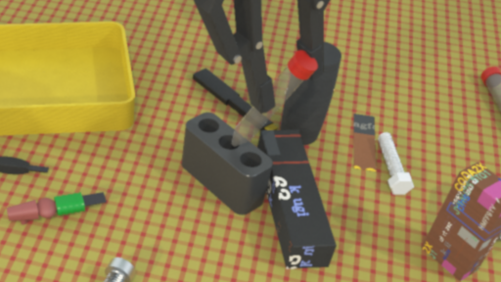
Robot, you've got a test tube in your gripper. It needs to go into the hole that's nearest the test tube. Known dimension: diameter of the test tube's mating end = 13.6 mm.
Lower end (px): [233, 144]
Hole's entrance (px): [229, 142]
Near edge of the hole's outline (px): [228, 149]
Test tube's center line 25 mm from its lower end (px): [252, 122]
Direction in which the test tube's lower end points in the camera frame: [-0.43, 0.51, 0.75]
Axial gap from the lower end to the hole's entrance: 3 mm
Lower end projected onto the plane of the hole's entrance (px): [233, 147]
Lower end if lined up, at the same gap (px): [229, 138]
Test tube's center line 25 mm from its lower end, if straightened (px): [238, 116]
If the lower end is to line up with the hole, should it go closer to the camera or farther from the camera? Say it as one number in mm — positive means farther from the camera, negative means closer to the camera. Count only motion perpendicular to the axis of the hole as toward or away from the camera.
5
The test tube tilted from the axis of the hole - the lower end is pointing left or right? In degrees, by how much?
24° left
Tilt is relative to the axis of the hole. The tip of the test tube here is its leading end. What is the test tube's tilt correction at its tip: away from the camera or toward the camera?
The tip needs 2° toward the camera.
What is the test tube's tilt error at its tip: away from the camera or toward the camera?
The tip is off by 2° away from the camera.
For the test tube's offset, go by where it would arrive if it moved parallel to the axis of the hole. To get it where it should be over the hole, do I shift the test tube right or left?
left
